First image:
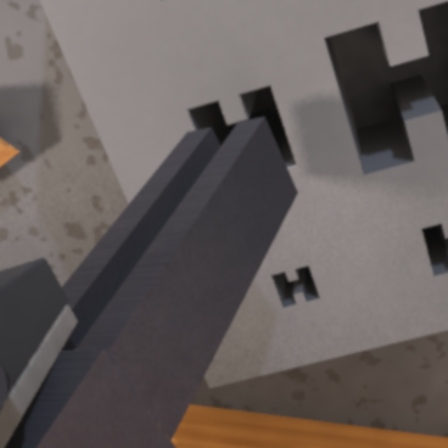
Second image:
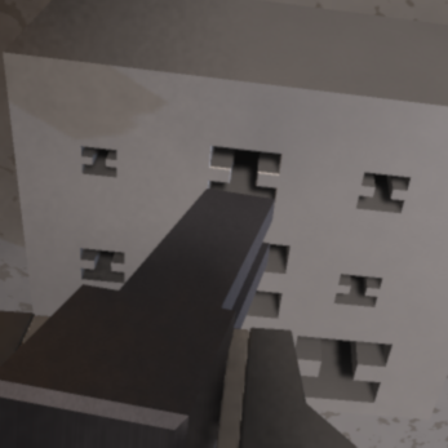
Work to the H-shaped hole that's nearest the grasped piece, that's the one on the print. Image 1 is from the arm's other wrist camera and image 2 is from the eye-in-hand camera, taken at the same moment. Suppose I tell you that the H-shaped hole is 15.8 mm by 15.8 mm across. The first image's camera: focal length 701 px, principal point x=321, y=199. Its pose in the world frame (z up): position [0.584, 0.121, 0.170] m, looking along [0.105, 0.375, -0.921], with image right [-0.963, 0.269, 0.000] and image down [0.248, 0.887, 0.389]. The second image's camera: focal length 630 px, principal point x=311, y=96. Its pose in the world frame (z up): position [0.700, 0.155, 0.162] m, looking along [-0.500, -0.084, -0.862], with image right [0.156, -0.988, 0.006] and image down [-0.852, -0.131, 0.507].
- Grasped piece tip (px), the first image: x=242, y=162
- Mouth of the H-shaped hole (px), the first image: x=243, y=138
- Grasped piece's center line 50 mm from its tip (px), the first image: x=82, y=409
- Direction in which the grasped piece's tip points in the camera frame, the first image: [0.27, -0.59, 0.76]
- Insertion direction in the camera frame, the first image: [0.00, -0.39, 0.92]
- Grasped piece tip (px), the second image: x=237, y=226
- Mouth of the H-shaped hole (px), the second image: x=243, y=177
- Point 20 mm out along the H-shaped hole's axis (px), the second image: x=235, y=238
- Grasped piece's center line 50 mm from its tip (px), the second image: x=155, y=363
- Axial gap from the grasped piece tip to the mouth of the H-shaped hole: 15 mm
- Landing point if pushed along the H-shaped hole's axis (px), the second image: x=243, y=183
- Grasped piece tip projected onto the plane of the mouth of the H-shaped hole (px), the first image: x=251, y=135
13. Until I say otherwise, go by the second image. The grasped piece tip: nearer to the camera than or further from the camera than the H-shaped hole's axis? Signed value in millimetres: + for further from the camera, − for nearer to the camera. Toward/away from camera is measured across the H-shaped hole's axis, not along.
2
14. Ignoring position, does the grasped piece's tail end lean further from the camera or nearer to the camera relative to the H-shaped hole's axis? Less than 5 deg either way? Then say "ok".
Nearer
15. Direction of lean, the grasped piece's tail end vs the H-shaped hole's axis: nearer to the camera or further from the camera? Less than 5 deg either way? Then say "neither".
Nearer
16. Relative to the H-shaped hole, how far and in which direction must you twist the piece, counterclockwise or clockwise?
Twist it 2° clockwise.
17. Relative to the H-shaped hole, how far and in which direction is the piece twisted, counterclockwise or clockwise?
It's twisted 2° counterclockwise.
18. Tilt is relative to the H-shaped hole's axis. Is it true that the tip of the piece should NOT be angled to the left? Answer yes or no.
no
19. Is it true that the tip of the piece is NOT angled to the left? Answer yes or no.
yes
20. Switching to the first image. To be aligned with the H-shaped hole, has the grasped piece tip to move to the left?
Yes
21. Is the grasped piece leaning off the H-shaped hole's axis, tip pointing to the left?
No
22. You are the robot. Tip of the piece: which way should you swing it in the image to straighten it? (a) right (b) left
b
